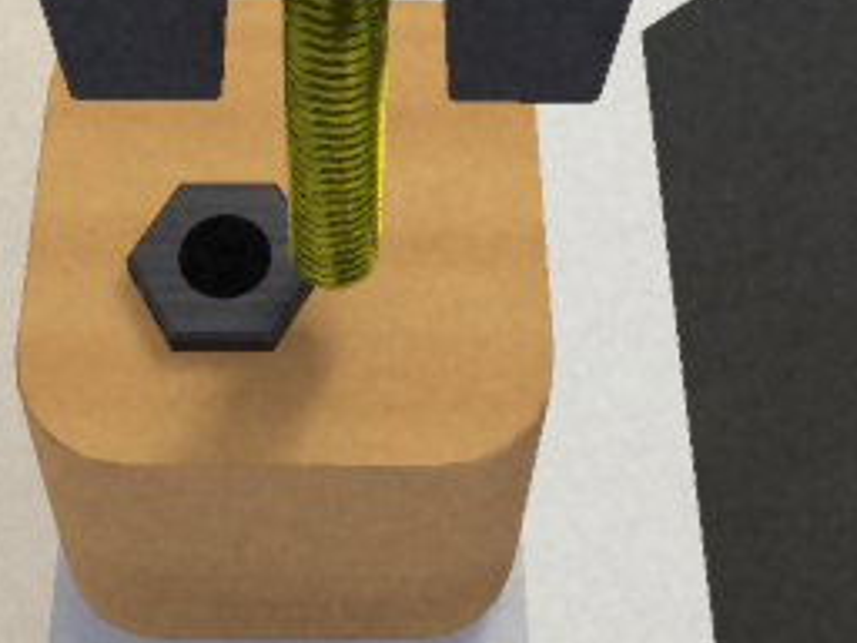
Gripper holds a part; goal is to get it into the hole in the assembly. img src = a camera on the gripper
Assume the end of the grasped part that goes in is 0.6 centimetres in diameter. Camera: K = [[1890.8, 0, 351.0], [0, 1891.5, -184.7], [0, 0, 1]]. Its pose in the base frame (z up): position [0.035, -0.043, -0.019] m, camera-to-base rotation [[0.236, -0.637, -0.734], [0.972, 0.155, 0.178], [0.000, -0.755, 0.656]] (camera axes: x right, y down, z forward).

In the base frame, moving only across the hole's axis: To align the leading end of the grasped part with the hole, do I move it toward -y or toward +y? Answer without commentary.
-y

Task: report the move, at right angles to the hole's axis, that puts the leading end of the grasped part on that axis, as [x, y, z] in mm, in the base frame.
[-1.7, -7.2, 1.5]

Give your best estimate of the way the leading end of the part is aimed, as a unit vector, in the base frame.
[-0.97, 0.23, 0.00]

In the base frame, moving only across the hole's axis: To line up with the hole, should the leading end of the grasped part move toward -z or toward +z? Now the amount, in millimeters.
2 mm +z

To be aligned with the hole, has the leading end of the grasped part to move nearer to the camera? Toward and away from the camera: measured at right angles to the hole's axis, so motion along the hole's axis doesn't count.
No

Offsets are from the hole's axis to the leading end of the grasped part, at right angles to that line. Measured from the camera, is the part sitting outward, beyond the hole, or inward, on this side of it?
Inward

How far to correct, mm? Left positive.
7 mm

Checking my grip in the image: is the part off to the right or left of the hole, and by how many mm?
Right, 7 mm

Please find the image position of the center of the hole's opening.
(225, 256)

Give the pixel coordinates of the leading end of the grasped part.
(334, 251)

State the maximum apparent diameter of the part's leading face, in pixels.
87

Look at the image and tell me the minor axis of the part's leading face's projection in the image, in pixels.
78

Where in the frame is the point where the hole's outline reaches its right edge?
(271, 254)

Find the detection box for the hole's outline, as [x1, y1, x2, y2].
[178, 214, 271, 298]

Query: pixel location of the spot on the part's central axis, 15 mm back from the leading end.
(334, 131)

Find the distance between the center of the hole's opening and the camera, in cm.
13.3 cm

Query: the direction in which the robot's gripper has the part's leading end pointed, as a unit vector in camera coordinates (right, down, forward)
[-0.01, 0.65, 0.76]

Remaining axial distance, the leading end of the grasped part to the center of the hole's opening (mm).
4 mm

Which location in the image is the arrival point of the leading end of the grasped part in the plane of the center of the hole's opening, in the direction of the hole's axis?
(333, 277)

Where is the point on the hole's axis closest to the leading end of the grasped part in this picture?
(223, 230)
